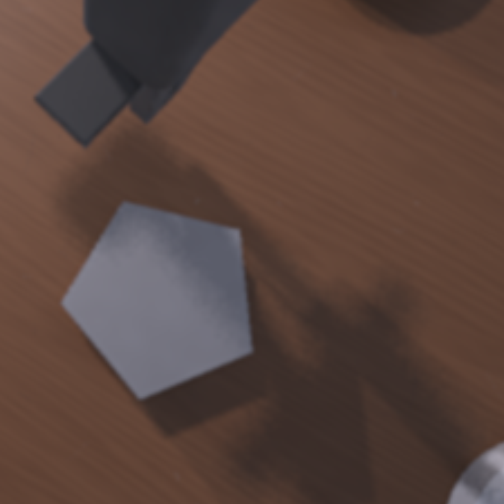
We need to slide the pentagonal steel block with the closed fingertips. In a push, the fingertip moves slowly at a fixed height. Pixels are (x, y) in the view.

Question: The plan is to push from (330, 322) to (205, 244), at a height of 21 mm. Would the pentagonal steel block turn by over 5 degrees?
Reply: Yes.
